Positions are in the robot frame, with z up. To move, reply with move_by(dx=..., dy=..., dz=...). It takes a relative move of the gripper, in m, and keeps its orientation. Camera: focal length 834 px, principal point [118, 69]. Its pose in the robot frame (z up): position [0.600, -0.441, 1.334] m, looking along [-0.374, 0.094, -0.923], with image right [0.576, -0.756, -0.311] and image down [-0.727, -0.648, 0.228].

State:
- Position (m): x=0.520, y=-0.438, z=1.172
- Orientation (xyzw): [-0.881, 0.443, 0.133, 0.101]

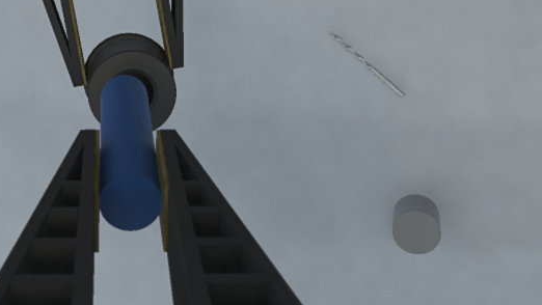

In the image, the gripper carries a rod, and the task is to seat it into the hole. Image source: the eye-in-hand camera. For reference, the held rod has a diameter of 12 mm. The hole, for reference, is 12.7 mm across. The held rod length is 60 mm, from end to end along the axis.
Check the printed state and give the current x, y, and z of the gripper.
x=0.520, y=-0.438, z=1.172

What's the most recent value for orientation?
[-0.881, 0.443, 0.133, 0.101]

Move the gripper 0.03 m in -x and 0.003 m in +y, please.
move_by(dx=-0.030, dy=0.003, dz=0.000)
